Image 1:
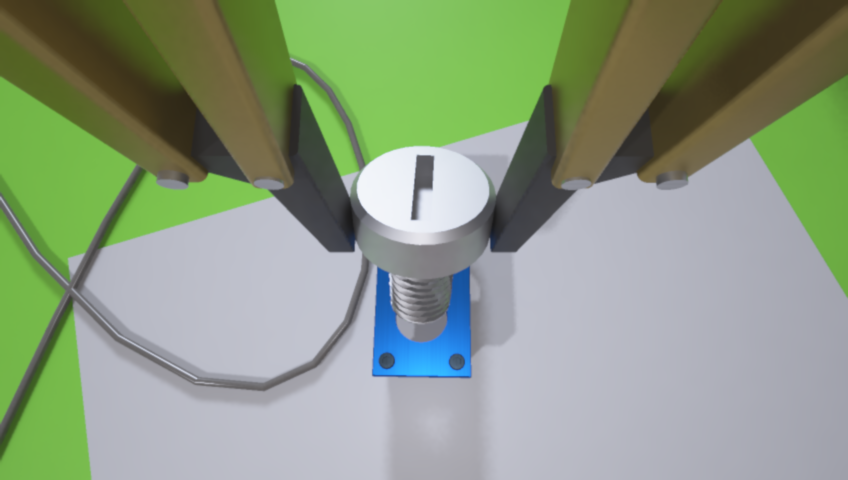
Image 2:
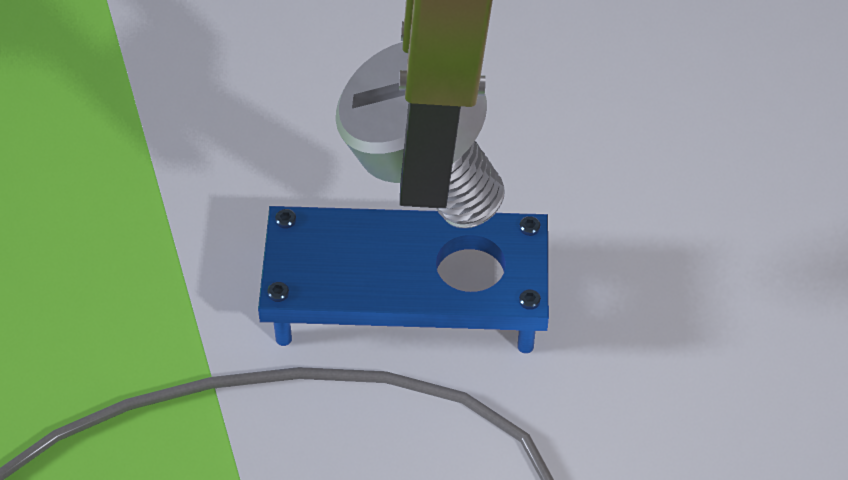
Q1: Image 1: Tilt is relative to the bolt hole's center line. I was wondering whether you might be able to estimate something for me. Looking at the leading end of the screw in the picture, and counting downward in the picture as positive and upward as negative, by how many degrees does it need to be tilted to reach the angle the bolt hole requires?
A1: -25°
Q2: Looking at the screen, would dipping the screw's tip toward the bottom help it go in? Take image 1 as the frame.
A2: No
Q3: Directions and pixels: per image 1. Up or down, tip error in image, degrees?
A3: Down 25°
